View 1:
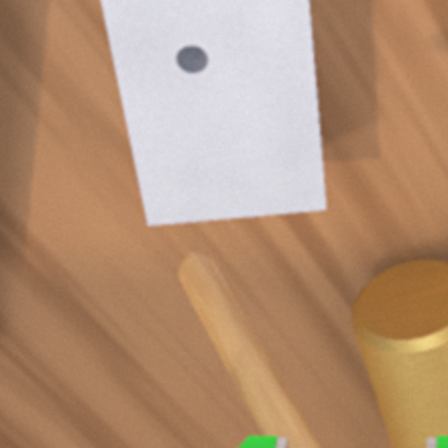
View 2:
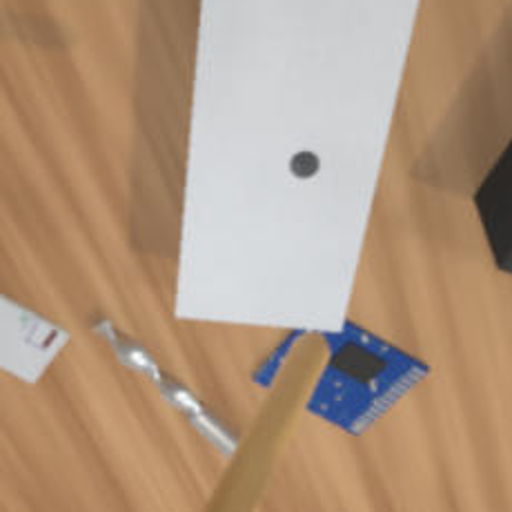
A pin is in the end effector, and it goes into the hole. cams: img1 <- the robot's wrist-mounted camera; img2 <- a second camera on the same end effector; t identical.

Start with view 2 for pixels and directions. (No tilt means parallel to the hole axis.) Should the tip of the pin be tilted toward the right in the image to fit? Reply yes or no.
no

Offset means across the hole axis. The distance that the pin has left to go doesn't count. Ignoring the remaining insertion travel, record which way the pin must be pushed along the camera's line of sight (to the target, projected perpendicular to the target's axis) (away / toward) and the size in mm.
Away, 1.3 mm
